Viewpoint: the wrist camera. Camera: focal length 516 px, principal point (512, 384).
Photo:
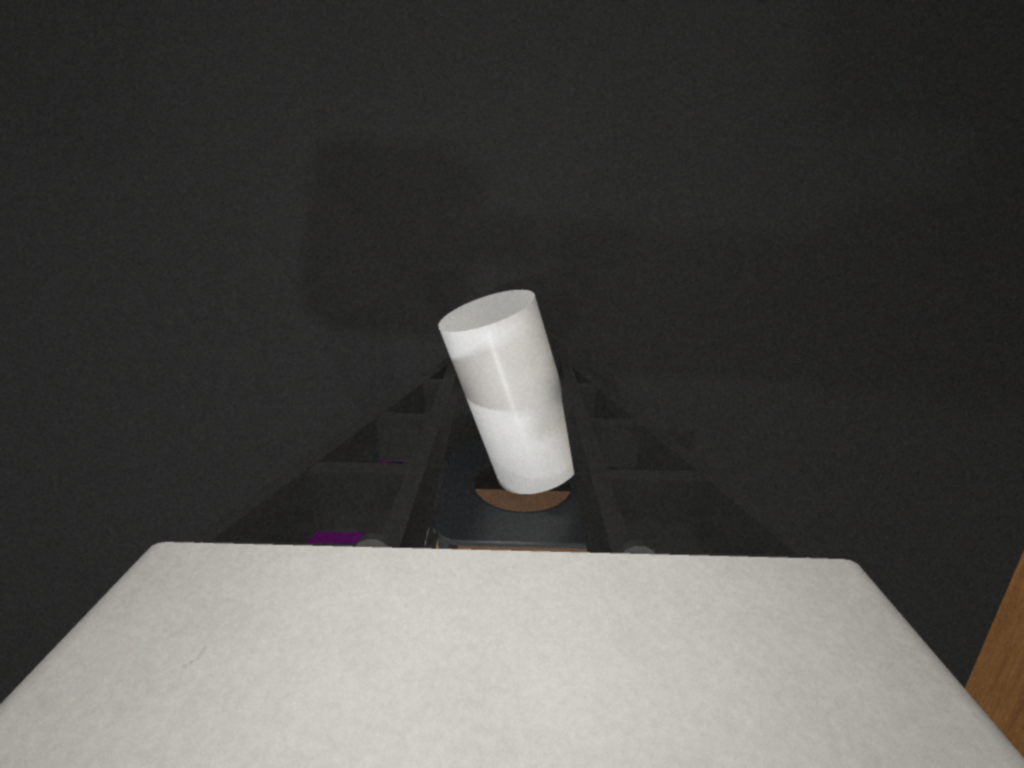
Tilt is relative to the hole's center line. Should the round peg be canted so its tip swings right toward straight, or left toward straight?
Left
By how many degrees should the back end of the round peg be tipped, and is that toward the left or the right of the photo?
18°, toward the right.
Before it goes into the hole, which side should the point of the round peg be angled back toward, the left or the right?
It should be angled back toward the left.
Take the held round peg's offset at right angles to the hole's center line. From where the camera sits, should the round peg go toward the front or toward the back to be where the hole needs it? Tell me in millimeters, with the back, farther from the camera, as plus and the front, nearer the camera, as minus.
-3 mm
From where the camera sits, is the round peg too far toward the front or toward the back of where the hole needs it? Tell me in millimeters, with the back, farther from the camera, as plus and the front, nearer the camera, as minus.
+3 mm
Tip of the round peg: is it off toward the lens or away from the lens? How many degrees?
Away from the lens, 5°
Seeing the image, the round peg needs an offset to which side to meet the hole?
The left
